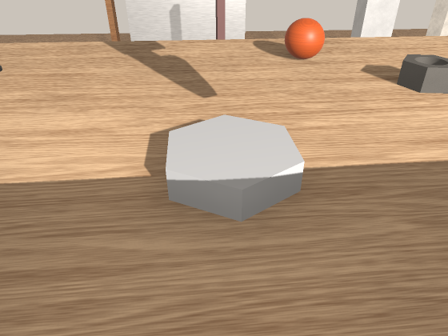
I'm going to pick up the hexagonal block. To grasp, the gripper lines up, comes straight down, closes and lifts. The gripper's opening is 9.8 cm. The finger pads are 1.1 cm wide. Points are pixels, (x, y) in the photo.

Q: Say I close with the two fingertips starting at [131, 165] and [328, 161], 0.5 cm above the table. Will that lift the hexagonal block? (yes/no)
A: yes
